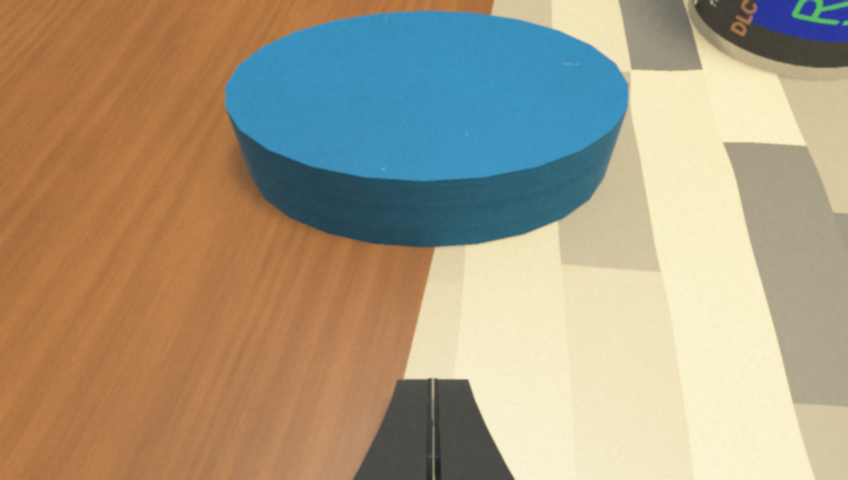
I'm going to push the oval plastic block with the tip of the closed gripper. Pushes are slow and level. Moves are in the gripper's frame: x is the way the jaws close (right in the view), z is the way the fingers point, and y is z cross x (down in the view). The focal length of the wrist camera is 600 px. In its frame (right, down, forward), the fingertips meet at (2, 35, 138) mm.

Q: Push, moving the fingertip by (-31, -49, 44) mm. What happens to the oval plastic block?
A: It slides, and turns clockwise by about 15° (seen from above).
